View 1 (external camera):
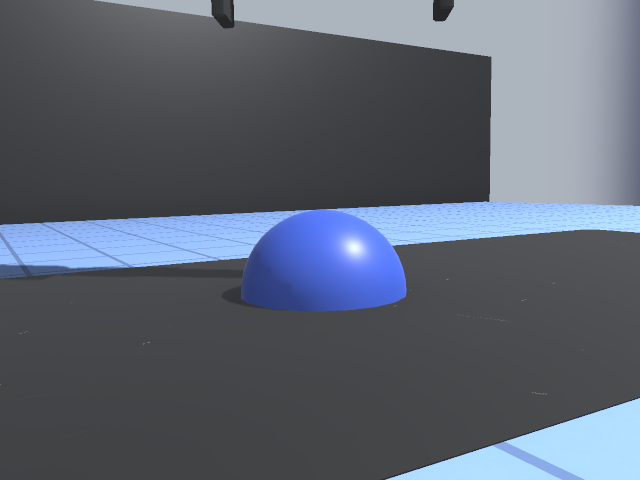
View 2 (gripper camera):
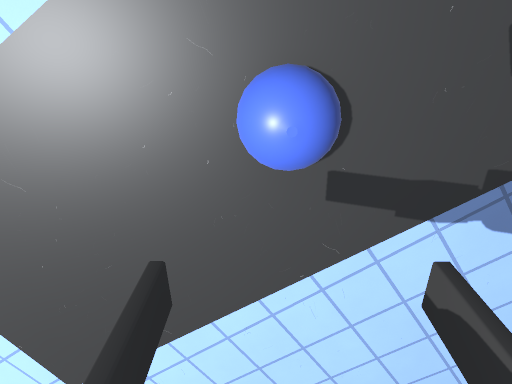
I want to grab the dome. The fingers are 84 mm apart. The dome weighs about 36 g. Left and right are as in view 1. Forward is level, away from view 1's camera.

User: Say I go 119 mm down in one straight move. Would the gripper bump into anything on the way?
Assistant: Yes
